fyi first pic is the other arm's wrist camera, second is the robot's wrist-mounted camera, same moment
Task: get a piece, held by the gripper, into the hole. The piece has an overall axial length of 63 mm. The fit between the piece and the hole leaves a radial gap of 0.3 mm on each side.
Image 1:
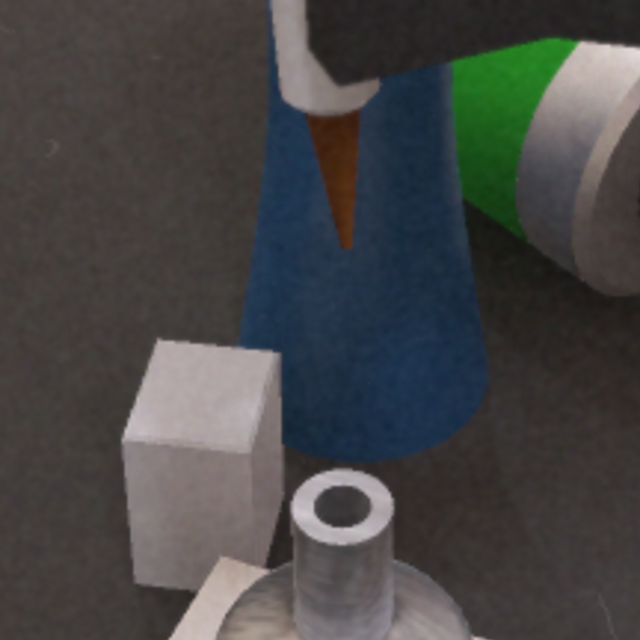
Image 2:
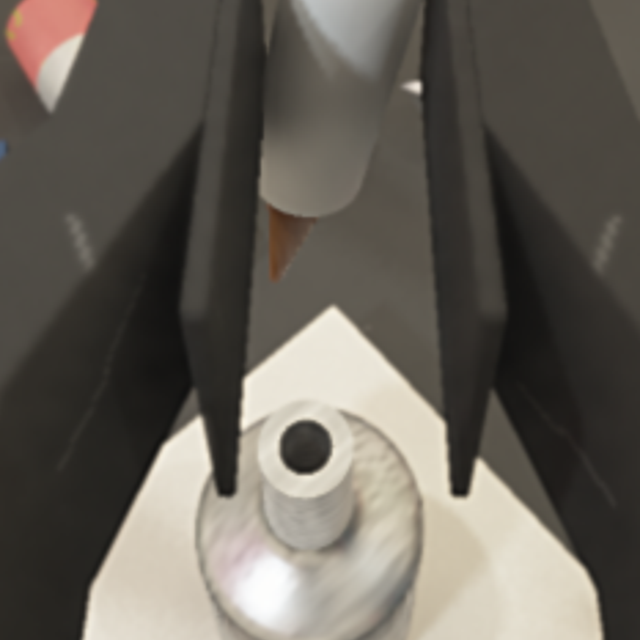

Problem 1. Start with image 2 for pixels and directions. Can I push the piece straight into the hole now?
Not yet. Tilt the piece's upper end 10° left, pivoting on its tip. Move the piece 1.6 mm right. Then push it straight in.

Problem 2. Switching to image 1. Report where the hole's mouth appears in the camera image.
(342, 506)

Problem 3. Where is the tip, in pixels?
(346, 246)

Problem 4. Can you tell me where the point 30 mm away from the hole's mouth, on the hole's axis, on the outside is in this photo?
(340, 279)

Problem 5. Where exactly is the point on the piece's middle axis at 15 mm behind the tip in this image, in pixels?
(331, 99)

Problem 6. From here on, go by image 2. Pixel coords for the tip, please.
(275, 277)

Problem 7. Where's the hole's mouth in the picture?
(305, 446)

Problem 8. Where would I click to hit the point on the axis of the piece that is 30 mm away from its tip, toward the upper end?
(338, 41)

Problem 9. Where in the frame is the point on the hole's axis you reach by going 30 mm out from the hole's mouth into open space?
(297, 309)

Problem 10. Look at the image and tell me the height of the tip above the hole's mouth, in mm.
35.3 mm

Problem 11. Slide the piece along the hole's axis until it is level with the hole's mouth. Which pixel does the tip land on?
(290, 445)

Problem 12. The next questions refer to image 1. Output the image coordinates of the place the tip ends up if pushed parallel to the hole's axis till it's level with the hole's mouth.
(348, 517)

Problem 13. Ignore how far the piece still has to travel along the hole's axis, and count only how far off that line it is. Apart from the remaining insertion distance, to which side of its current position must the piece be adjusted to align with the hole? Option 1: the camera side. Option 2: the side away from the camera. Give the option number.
2

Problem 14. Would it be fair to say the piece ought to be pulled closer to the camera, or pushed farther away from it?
pushed

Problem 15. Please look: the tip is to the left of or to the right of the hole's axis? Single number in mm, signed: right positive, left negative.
0.6

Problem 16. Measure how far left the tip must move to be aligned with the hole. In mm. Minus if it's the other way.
0.6

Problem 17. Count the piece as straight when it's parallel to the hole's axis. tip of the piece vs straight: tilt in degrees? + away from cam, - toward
-9°

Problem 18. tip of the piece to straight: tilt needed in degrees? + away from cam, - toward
+9°

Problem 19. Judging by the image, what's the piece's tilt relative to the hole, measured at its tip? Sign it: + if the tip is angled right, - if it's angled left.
5°

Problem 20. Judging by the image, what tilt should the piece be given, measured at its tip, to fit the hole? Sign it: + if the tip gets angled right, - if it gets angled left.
-5°
